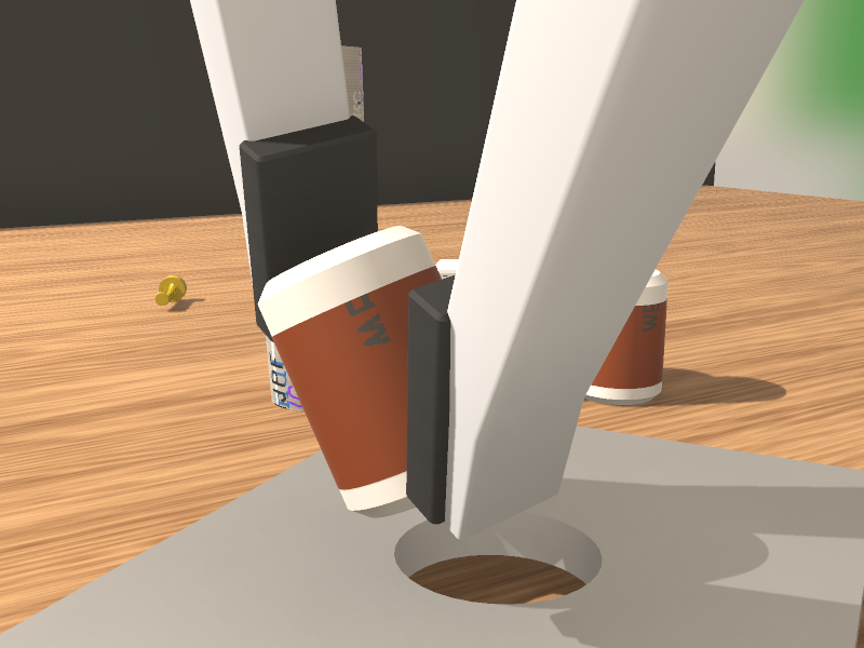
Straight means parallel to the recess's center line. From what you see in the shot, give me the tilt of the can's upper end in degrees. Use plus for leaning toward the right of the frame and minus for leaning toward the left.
-24°

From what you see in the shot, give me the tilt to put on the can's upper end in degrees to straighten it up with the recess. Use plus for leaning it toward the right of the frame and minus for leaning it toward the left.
24°

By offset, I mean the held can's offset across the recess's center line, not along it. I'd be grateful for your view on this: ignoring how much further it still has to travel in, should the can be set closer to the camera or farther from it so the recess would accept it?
farther

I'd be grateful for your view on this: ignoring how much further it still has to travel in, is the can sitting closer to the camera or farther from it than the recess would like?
closer

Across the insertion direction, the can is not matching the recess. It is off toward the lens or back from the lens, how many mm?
Toward the lens, 5.7 mm.

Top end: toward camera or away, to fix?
toward

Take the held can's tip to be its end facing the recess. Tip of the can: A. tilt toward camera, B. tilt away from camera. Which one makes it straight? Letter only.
B

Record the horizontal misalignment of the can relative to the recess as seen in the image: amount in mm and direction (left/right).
8.4 mm left

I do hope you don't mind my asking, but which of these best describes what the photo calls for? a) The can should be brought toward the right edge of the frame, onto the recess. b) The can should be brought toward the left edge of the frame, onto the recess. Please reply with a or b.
a
